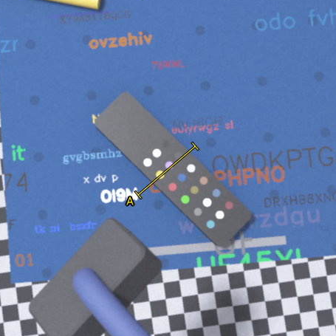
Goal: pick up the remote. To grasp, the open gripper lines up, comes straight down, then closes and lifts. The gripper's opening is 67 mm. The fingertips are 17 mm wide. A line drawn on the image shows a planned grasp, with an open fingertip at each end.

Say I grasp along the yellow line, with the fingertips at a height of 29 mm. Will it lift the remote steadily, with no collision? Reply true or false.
false
